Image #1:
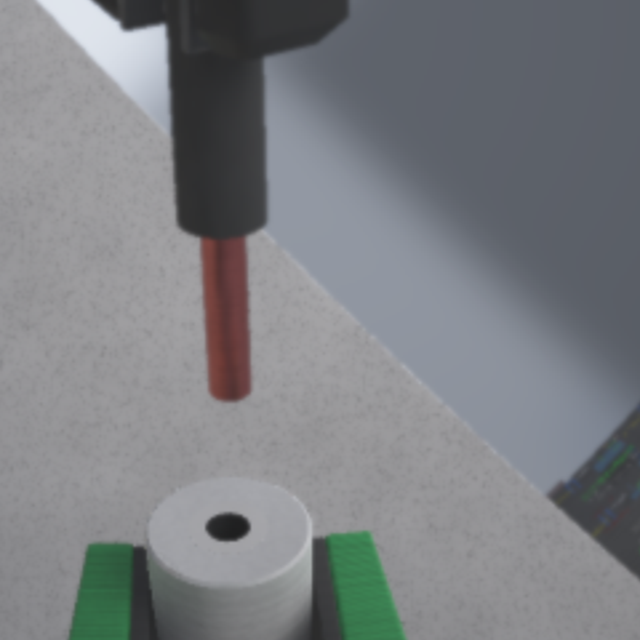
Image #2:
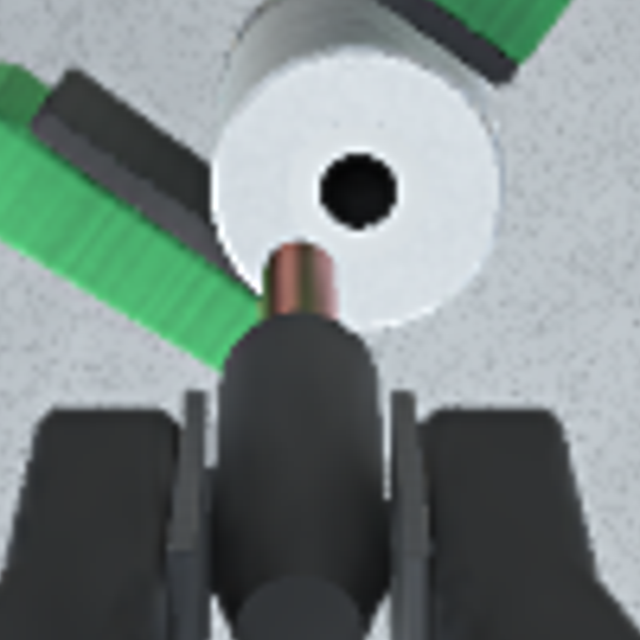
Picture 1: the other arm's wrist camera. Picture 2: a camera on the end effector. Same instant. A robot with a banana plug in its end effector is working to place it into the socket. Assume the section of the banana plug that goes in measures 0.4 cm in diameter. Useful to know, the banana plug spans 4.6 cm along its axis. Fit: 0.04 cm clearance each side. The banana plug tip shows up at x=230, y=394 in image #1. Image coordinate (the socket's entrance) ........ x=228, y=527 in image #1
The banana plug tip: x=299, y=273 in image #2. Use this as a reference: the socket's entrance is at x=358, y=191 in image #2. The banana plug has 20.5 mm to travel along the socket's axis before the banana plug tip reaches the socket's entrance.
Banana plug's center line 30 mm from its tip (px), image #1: x=216, y=82
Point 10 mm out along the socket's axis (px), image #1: x=223, y=456
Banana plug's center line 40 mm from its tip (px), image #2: x=299, y=571
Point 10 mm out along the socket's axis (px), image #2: x=361, y=240
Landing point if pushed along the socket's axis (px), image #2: x=299, y=168
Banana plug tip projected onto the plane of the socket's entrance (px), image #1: x=238, y=550
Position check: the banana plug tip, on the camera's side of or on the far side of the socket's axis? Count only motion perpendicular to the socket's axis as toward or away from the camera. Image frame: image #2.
Camera's side
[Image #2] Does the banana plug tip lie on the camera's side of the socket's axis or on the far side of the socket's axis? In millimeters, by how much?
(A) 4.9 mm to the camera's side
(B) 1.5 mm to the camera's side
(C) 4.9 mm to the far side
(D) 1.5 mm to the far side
B
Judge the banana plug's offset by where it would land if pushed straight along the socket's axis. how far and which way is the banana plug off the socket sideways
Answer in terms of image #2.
3.5 mm left
